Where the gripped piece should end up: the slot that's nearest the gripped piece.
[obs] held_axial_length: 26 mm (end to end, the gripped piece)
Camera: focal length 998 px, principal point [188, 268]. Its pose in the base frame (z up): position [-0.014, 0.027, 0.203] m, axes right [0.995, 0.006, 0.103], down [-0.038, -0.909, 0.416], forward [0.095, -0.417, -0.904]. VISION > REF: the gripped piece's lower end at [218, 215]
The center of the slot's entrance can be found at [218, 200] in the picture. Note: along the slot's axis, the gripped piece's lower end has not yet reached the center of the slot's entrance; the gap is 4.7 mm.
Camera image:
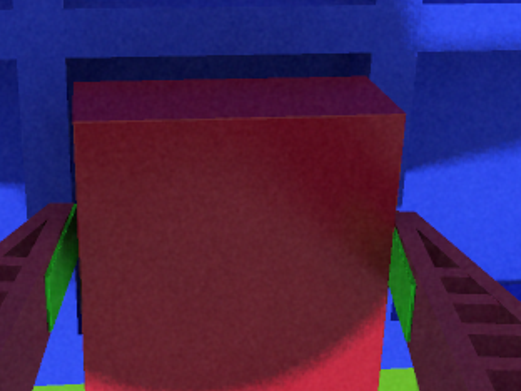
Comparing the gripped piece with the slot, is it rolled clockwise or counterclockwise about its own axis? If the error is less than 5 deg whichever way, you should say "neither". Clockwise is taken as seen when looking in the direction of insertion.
neither

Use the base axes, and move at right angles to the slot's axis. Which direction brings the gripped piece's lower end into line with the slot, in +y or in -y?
+y

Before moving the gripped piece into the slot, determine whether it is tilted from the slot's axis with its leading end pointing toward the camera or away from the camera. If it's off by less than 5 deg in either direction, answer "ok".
ok

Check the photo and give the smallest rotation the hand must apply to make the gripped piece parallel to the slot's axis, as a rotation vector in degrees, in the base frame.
[0, 0, 0]

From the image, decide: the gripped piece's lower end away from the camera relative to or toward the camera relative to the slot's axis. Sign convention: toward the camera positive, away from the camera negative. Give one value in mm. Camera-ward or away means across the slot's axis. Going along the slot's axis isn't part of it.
-1.2

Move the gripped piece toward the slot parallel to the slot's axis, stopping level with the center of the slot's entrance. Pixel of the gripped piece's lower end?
[215, 207]

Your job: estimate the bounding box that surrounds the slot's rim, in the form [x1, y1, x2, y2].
[65, 52, 371, 334]

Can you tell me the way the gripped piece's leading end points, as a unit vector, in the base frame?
[0.00, 0.01, -1.00]

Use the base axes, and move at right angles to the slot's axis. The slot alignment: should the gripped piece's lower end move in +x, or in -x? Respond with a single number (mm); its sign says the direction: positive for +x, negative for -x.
0.5

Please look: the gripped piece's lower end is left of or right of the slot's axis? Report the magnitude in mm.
0.9 mm left

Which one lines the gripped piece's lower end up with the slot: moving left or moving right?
Right

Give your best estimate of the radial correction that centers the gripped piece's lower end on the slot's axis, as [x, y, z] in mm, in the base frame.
[0.5, 1.5, 0.0]
